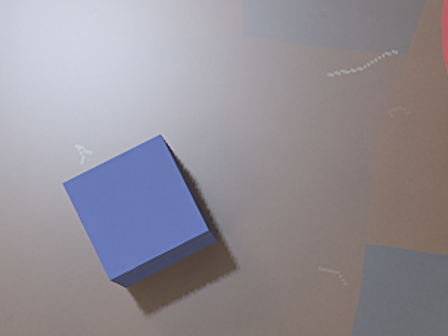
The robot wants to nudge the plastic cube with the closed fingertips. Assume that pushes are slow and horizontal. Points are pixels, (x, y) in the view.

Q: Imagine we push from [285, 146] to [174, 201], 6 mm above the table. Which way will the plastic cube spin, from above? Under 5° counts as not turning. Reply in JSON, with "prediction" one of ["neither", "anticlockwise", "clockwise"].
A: {"prediction": "neither"}
